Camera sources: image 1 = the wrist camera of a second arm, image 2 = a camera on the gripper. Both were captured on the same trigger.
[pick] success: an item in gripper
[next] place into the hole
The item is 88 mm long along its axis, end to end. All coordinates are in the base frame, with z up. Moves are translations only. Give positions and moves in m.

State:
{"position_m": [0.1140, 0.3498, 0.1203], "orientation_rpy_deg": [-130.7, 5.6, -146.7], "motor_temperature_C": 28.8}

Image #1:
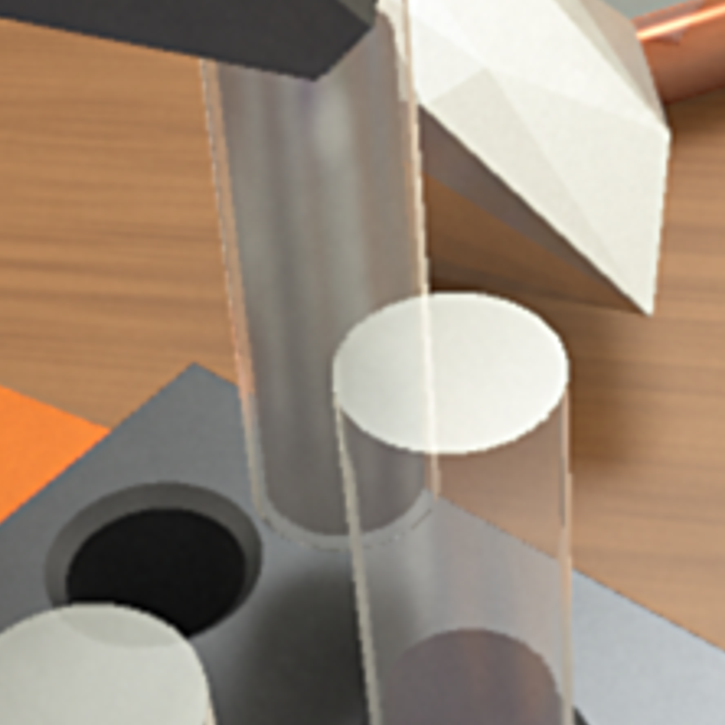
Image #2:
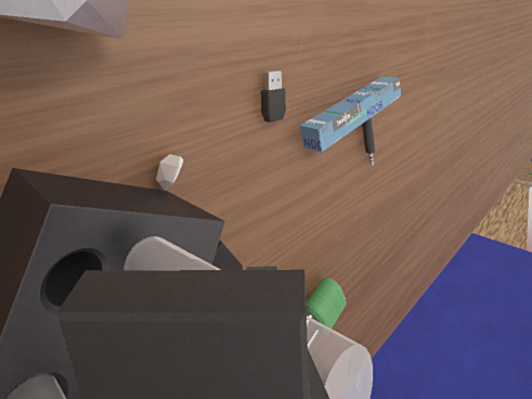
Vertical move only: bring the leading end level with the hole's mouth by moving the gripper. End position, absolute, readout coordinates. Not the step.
[0.1140, 0.3498, 0.1091]
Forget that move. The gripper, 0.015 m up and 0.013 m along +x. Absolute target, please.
[0.1270, 0.3498, 0.1353]
